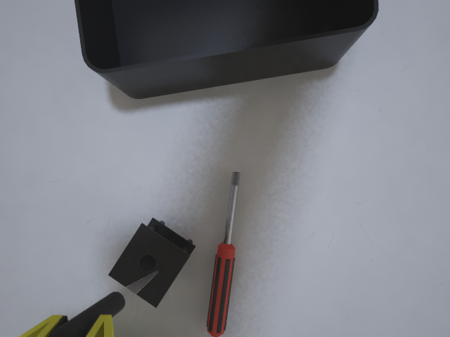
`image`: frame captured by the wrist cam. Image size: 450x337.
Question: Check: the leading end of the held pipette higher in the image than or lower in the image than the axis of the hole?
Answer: lower

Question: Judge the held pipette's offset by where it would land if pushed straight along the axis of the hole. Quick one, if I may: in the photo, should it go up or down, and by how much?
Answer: Up, 4.4 mm

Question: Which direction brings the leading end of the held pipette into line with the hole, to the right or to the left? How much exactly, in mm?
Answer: 7.2 mm left

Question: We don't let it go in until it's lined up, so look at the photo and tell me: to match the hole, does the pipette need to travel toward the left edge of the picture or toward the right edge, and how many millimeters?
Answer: Toward the left edge, 7.2 mm

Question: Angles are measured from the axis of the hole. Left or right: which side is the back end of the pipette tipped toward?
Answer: Left

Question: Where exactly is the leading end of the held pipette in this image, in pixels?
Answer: (157, 271)

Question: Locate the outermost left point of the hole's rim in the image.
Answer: (139, 262)

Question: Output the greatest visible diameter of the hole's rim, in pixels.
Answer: 16

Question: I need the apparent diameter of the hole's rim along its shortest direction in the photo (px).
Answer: 16

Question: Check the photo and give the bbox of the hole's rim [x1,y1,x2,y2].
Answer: [139, 254, 155, 270]

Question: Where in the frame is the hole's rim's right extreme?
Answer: (155, 263)

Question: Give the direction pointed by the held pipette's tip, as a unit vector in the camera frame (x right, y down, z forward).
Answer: [0.22, 0.03, 0.98]

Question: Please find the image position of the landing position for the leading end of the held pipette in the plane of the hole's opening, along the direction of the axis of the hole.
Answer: (158, 270)

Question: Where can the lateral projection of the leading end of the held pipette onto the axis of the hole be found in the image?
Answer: (145, 264)

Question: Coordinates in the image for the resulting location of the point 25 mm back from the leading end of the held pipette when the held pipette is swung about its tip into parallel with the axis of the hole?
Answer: (144, 287)

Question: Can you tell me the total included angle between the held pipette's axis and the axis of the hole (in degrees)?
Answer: 10
